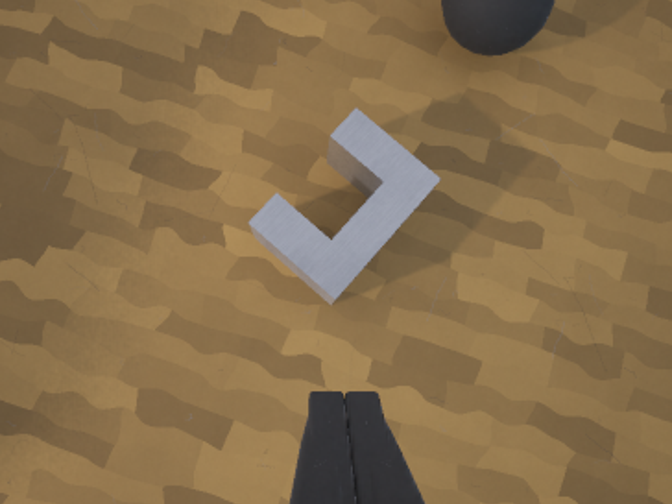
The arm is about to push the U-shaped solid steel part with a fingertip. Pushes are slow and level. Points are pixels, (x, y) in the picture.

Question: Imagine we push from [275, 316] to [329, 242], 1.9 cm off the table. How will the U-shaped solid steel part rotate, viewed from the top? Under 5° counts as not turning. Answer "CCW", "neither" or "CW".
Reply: neither
